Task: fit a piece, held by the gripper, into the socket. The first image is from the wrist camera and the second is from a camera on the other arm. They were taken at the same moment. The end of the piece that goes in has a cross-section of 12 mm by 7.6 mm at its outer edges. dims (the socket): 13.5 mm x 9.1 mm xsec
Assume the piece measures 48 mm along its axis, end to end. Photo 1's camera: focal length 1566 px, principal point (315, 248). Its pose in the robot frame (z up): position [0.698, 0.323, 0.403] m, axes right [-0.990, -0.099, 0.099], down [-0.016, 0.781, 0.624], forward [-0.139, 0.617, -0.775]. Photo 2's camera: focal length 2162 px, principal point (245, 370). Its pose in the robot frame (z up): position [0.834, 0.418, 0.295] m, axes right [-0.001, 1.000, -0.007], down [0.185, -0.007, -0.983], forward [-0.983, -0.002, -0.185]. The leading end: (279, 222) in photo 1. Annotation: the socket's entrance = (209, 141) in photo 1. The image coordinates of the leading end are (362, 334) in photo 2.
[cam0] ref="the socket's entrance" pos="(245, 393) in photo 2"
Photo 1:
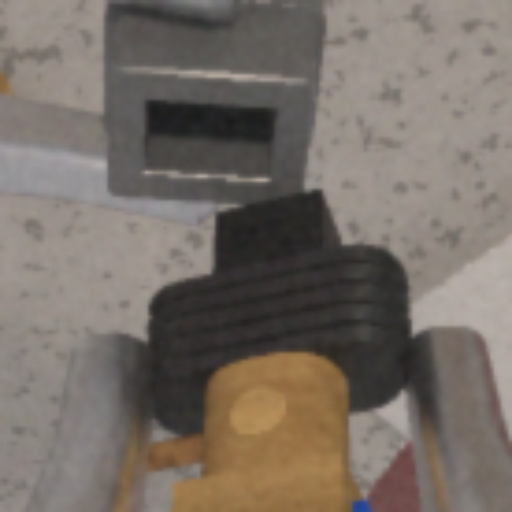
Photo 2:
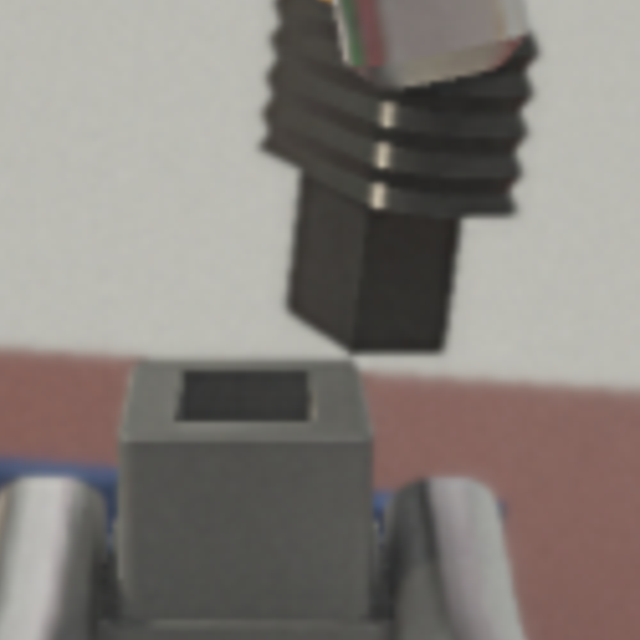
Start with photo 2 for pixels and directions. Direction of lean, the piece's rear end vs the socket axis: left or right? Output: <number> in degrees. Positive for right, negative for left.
+6
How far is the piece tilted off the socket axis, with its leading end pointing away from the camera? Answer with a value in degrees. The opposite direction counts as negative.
0
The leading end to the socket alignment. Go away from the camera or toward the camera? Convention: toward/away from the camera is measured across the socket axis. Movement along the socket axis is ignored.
Toward
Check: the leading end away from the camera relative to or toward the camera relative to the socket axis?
Away
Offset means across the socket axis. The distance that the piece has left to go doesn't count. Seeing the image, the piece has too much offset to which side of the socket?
The right
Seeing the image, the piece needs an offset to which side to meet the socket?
The left
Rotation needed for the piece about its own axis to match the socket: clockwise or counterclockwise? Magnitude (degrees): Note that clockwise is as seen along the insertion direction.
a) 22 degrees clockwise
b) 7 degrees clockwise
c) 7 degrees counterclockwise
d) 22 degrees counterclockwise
a
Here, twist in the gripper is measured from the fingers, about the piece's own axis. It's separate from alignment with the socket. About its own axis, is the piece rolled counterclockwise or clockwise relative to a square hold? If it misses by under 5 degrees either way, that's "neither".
Counterclockwise
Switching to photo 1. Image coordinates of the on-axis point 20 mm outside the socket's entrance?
(204, 260)
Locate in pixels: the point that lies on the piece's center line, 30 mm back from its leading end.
(276, 440)
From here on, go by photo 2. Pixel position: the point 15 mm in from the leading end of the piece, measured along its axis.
(387, 132)
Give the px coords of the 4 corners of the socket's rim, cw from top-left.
(182, 368), (308, 368), (314, 419), (177, 419)
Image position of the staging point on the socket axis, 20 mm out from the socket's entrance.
(245, 108)
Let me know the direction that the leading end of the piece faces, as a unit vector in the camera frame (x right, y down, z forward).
[-0.10, 0.96, 0.26]
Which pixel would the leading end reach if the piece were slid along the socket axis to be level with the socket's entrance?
(362, 364)
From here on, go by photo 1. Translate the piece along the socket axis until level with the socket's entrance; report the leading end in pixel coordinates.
(278, 210)
